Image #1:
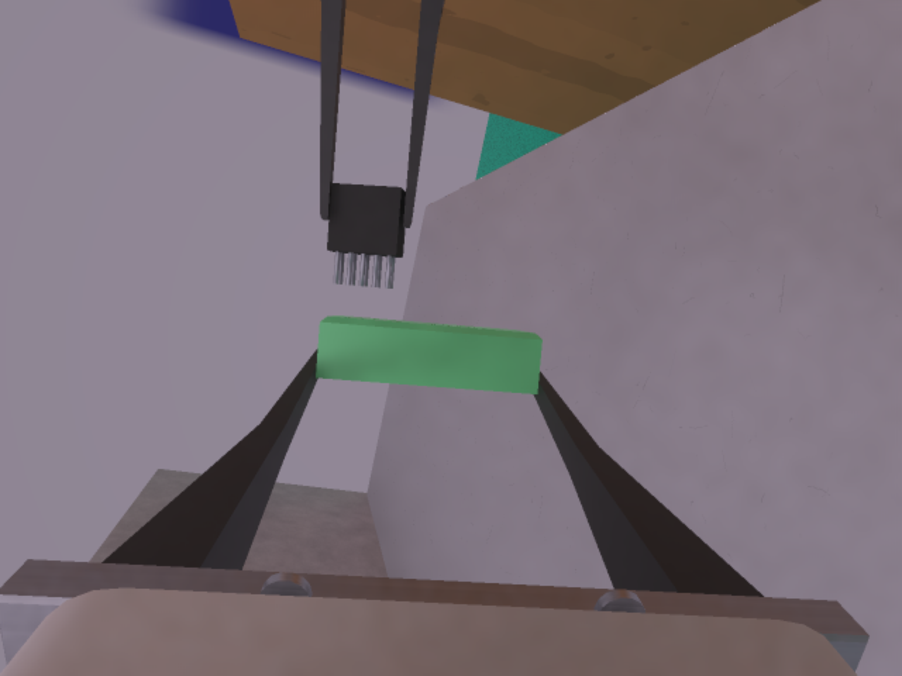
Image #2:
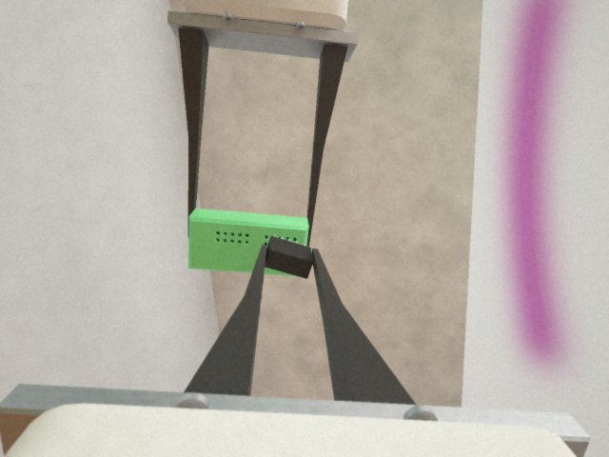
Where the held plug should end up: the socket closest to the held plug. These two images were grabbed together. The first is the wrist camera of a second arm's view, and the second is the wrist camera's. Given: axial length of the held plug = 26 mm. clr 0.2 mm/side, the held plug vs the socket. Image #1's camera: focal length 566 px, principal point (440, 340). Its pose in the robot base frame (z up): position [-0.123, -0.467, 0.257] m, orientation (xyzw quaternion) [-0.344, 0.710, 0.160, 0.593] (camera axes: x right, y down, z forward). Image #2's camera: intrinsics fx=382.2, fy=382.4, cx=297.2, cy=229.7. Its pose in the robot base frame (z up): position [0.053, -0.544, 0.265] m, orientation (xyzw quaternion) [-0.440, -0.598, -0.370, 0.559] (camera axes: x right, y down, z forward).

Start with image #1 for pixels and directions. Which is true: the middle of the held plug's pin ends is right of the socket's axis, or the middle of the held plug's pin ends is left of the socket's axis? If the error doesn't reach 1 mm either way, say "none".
Left

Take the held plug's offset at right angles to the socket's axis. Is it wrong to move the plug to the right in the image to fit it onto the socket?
No
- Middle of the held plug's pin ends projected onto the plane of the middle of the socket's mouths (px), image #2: (287, 236)
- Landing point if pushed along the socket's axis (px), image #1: (360, 318)
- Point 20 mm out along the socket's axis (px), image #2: (279, 258)

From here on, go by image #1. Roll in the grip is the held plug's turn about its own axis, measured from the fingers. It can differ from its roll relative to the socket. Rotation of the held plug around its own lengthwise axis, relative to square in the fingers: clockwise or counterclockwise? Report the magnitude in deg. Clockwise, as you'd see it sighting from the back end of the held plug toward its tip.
Clockwise, 12 degrees
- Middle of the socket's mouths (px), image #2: (280, 241)
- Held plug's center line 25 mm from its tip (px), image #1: (370, 190)

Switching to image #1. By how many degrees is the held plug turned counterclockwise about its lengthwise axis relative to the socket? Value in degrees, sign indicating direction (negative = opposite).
-12

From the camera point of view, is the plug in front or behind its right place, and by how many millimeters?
In front, 2.6 mm

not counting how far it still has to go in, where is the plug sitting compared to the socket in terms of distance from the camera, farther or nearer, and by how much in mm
nearer, 2.6 mm
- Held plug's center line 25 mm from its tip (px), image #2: (288, 263)
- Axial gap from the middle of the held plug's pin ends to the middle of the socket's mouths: 8.6 mm
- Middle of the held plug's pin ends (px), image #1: (363, 286)
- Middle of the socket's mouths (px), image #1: (374, 319)
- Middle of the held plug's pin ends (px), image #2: (287, 243)

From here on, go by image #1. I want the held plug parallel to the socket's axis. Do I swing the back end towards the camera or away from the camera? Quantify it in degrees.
Away, 2 degrees

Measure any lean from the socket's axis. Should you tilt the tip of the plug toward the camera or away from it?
toward
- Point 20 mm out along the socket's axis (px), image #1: (380, 245)
